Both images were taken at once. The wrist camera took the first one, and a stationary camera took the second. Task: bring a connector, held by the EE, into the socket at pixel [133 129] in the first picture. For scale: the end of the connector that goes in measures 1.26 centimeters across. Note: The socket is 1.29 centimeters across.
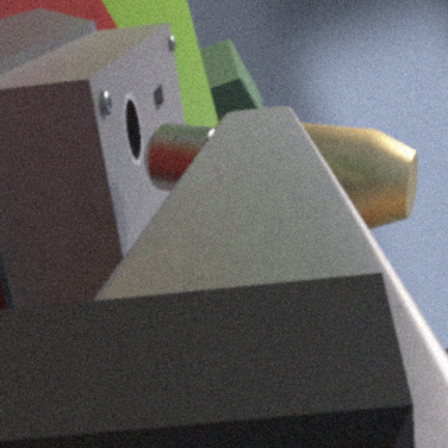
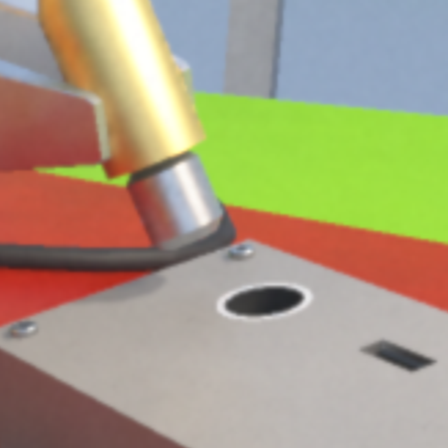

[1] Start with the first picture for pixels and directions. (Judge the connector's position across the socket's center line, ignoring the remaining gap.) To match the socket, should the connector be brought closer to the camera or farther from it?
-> Farther
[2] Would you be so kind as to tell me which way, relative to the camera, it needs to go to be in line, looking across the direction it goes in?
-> Away from the camera
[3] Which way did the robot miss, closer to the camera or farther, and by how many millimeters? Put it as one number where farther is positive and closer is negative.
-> -15.1 mm
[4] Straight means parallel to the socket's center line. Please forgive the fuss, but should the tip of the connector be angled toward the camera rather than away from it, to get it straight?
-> Yes
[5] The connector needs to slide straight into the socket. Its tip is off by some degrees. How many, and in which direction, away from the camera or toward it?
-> 17 degrees, away from the camera.
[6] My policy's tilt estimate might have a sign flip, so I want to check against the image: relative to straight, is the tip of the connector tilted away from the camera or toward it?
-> The tip is tilted away from the camera.
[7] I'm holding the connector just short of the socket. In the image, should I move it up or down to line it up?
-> up
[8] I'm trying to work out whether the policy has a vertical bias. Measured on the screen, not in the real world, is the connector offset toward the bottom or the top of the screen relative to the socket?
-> Bottom
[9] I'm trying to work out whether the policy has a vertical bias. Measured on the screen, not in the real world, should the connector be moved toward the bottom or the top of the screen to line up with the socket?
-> Top
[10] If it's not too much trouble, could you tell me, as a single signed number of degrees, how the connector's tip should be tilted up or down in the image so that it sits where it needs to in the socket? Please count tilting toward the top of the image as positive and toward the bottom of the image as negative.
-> -11°
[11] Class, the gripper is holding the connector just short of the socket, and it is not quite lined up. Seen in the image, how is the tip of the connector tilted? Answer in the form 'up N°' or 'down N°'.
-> up 11°
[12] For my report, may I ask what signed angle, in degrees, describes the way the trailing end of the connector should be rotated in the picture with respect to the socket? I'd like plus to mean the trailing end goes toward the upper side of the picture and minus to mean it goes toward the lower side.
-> +11°
